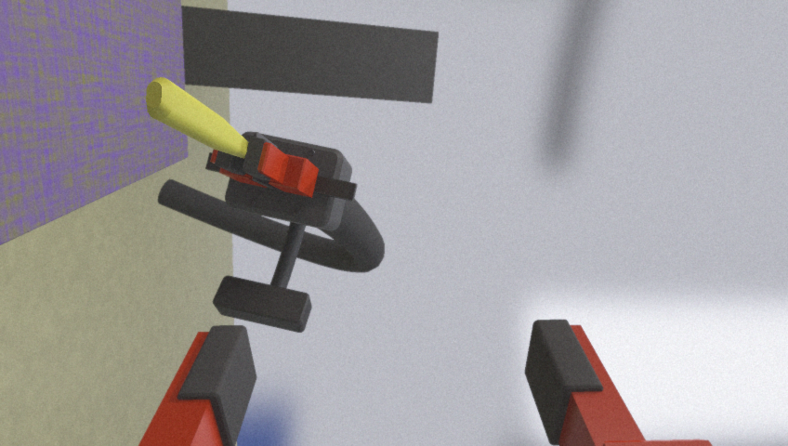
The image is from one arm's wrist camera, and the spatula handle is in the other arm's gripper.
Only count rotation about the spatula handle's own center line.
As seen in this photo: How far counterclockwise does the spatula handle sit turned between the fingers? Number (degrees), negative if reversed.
+11.6
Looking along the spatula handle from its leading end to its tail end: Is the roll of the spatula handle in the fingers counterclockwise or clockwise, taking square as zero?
Counterclockwise
